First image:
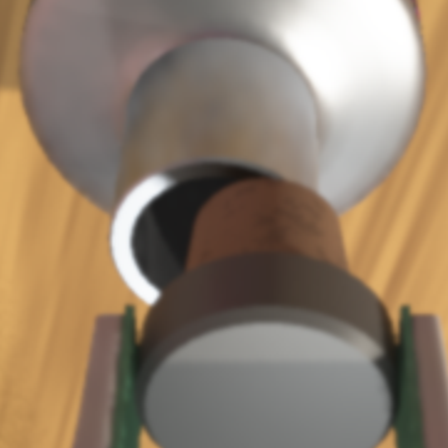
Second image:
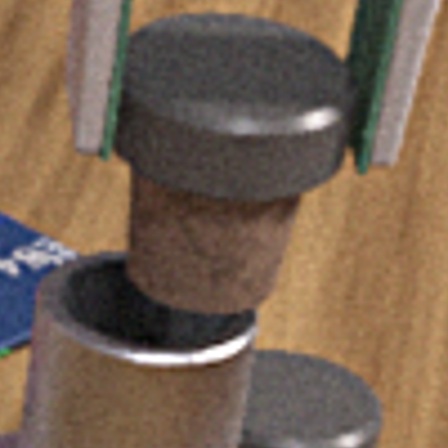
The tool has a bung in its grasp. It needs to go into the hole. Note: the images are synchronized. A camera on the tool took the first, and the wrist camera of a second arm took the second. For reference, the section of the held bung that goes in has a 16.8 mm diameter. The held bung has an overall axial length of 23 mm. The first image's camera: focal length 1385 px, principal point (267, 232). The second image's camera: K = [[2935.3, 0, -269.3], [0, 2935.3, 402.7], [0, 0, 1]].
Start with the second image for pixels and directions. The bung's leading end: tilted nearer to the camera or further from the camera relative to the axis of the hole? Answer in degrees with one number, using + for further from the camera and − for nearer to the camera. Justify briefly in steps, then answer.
If it were straight, the bung would be seen about 62° from end-on
It's seen about 59° from end-on
Its rear end leans 62 - 59 = 3° nearer to the camera, so its leading end points further from the camera
=> +3
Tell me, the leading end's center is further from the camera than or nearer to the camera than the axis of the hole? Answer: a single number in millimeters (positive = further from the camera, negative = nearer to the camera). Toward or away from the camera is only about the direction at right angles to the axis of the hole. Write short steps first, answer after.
The second image: leading end at (201, 272), hole at (147, 301)
The first image: leading end at (267, 235), hole at (215, 246)
Let g be the gap along the axis, d the offset away from the second image's camera, and s the offset to the right in the second image
s ≈ 4.8 mm
In the second image it looks 3.5 mm out along the axis: 0.88 g + 0.48 d = 3.5
In the first image it looks -1.3 mm out along the axis: 0.62 g - 0.77 d + 0.1 s = -1.3
Solving: g = 1.9 mm, d = 3.8 mm
=> +3.8
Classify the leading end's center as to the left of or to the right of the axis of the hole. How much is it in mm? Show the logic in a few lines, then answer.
Leading end at (201, 272), hole at (147, 301)
Gap along the axis ≈ 2.0 mm
Pushed straight in, it lands at (198, 289)
Its miss has a component of 48.8 px to the right
Scale that way ≈ 10.21 px/mm
Offset = 48.8 / 10.21 = 4.8 mm
=> 4.8 mm right
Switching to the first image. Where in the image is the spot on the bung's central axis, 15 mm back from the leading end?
(267, 343)
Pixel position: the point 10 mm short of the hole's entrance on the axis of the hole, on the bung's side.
(212, 310)
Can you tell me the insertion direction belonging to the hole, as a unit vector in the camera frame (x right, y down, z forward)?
[0.00, -0.62, 0.79]
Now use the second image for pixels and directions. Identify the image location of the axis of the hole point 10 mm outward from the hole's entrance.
(160, 211)
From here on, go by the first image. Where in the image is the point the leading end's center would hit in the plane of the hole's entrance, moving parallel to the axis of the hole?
(267, 223)
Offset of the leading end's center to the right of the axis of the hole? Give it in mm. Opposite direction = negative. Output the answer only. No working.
+5.3
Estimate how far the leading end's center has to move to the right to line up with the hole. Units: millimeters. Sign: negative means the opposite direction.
-5.3
